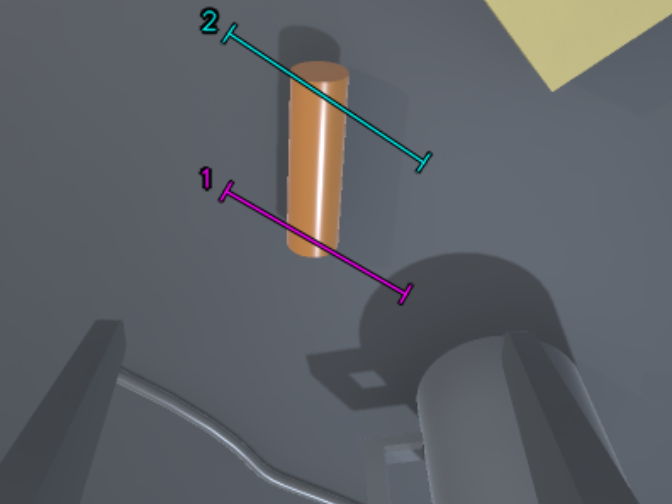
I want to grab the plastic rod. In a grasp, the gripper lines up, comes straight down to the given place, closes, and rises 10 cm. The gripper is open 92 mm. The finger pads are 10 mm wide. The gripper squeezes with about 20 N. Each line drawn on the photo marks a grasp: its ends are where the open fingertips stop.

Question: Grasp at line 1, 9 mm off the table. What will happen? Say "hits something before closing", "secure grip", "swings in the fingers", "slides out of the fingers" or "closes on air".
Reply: slides out of the fingers
